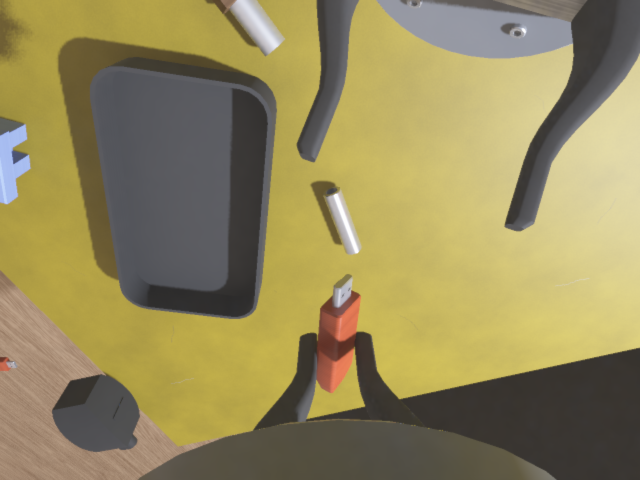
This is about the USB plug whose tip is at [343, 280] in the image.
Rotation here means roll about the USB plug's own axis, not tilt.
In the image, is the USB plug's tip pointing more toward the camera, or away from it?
Toward
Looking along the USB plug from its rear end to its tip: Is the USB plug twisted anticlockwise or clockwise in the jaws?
Anticlockwise
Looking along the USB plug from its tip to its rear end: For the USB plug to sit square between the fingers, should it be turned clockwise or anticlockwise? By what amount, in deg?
Anticlockwise, 31.9°
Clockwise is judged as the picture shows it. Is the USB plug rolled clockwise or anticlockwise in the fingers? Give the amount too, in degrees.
Clockwise, 31.9°
